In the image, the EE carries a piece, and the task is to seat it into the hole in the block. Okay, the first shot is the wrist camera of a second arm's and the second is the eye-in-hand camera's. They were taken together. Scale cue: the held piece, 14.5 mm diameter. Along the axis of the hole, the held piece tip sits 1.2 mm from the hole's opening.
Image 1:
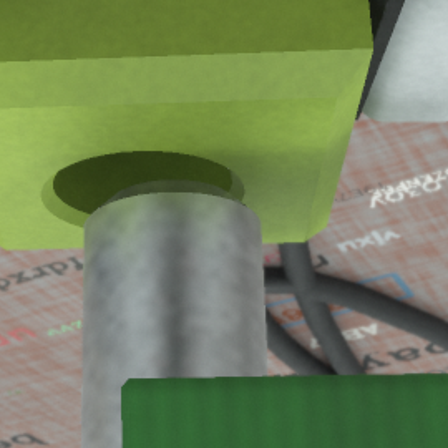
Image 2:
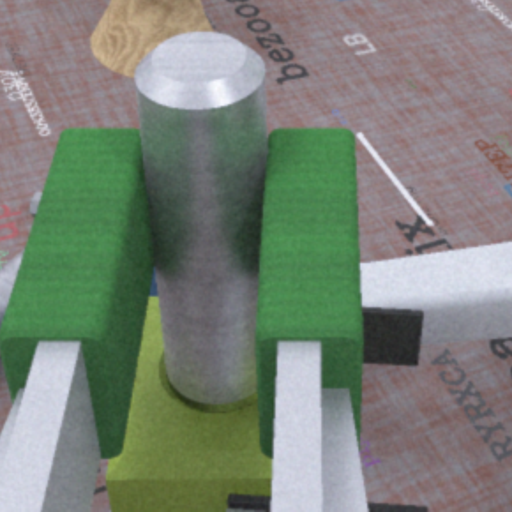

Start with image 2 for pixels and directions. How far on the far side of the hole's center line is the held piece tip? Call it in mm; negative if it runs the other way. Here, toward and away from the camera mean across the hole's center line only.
-2.4
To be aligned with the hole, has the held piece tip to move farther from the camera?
yes
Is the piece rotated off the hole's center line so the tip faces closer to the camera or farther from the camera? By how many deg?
closer, 1°
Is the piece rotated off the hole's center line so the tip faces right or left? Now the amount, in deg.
0°
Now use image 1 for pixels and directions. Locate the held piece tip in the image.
(171, 206)
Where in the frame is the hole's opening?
(142, 195)
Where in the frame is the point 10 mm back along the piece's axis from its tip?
(173, 322)
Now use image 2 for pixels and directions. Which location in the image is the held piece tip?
(220, 371)
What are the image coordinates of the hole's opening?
(220, 363)
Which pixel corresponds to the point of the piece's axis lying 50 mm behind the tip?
(199, 61)
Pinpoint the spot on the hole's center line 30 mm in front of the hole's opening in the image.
(207, 197)
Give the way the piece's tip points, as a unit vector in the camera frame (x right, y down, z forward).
[0.00, 0.83, 0.56]
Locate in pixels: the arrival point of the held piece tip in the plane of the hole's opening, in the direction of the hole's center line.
(221, 377)
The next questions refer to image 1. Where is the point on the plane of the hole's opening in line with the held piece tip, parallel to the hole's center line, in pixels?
(171, 193)
